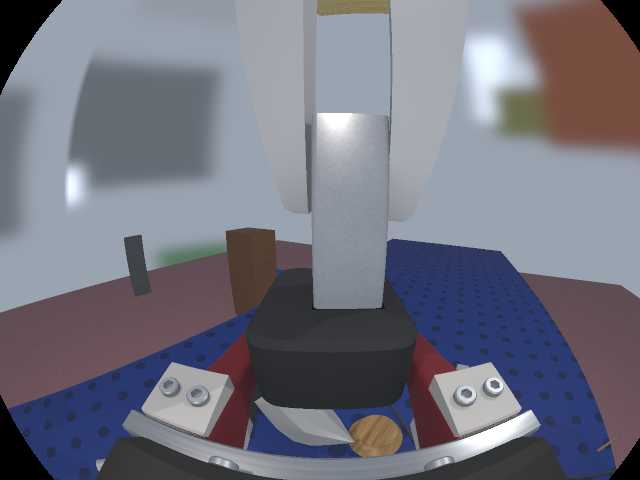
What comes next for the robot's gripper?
Shift the grasped beam 1 mm to the far side. Then guide it straight in.
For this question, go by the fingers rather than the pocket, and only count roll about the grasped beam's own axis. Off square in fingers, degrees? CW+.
-11.2°
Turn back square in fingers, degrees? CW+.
+11.2°
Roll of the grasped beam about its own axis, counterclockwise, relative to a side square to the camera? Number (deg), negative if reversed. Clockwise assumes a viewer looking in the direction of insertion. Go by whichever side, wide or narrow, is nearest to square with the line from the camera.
4.2
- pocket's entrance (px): (346, 293)
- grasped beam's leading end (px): (346, 293)
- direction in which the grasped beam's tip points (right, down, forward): [0.00, 0.97, 0.23]
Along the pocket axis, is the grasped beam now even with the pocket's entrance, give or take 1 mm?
yes
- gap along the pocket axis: 0 mm
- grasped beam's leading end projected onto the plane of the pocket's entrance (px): (346, 294)
